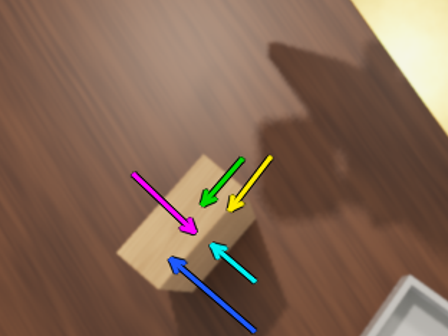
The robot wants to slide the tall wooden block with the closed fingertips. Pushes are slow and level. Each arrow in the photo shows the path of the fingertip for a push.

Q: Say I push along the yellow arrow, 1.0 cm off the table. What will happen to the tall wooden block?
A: It slides along with almost no turn.
